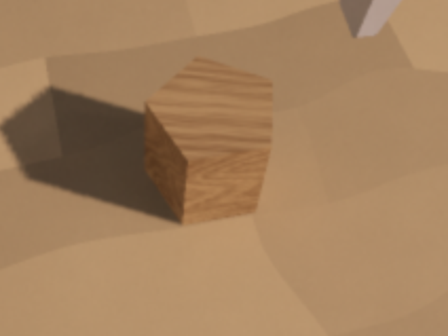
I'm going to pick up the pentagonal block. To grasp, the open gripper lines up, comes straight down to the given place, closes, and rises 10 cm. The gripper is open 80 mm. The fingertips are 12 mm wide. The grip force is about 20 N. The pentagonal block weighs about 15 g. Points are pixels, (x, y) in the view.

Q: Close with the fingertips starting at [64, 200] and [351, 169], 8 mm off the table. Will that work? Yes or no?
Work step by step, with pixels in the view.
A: Way in: clear.
The fingers overlap it by 25 mm from their tips.
Width at the pads: 30 mm
Once gripped, the pads press on it about 20° from head-on.
Weight: about 15 g
Center of mass: [210, 143], 8 mm horizontally from the middle of where it's gripped
The pads can hold that.
Answer: Yes
